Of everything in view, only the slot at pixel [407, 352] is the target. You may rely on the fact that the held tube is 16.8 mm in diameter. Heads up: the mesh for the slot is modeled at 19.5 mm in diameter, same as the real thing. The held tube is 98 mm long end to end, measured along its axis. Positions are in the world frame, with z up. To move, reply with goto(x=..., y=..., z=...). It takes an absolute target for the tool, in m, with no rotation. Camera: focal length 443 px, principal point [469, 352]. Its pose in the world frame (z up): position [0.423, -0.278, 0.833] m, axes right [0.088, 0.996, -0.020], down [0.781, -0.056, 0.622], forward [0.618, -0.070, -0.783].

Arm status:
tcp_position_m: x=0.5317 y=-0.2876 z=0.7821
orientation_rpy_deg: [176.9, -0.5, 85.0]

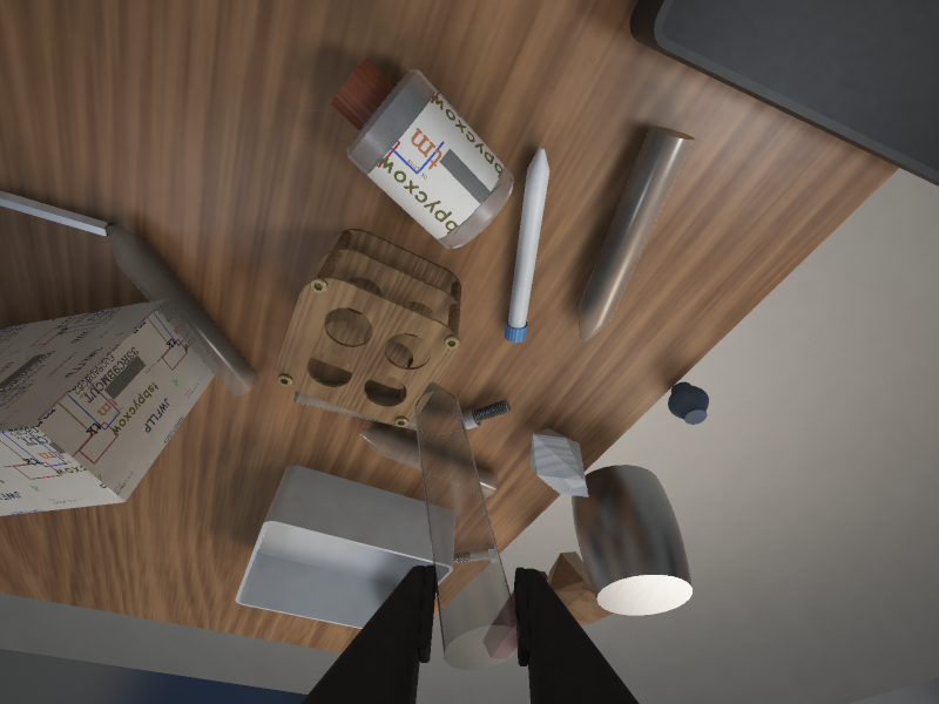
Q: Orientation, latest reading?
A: [176.9, -0.5, 85.0]
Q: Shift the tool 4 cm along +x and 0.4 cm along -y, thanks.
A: goto(x=0.5717, y=-0.2916, z=0.7821)
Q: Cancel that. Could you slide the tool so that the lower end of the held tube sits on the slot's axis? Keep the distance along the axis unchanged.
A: goto(x=0.5259, y=-0.2987, z=0.7821)
